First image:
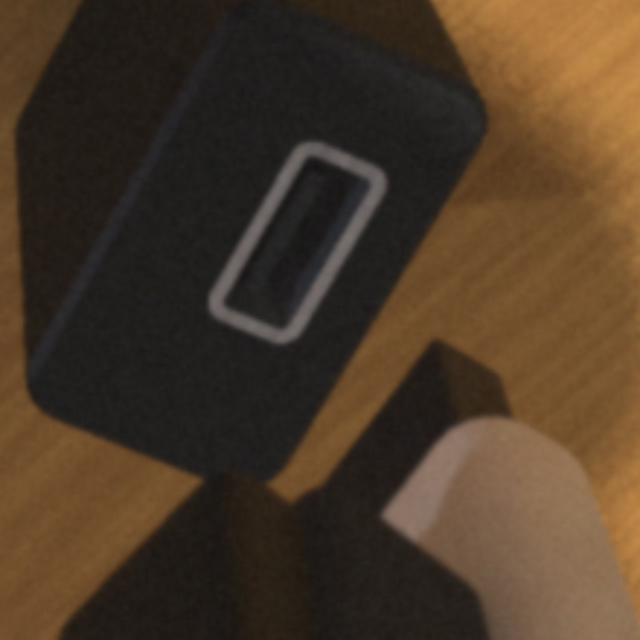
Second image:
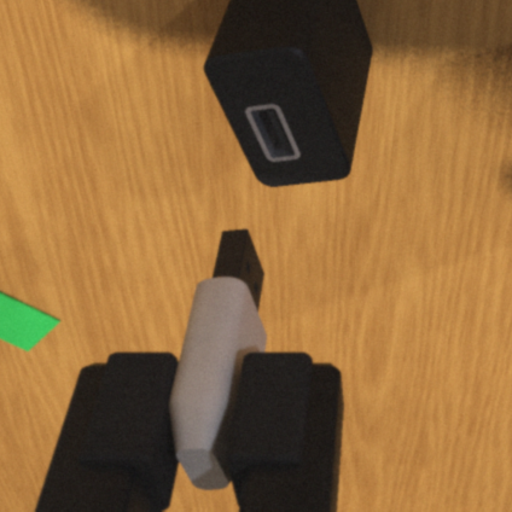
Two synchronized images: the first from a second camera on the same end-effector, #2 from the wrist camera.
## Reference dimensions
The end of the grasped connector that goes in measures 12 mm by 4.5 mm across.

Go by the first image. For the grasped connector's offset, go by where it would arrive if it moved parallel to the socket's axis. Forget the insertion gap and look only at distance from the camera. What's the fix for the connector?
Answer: Move it away from the camera.
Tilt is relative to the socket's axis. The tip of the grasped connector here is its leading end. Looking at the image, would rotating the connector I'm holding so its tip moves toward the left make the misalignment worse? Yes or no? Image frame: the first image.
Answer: No
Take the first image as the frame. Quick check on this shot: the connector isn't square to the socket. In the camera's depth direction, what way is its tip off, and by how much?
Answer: Away from the camera, 3°
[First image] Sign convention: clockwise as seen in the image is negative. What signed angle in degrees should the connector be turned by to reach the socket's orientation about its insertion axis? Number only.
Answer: 6
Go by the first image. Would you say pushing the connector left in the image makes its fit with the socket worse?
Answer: No
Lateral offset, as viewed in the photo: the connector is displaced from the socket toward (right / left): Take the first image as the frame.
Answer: Right
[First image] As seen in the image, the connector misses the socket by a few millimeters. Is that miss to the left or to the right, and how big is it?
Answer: To the right, 2.8 mm
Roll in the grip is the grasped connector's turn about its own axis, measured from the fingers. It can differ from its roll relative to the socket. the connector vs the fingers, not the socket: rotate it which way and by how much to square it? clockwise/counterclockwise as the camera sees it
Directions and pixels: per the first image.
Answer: clockwise, 8°
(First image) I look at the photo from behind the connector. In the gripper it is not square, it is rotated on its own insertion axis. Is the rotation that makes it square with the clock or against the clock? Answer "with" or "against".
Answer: with
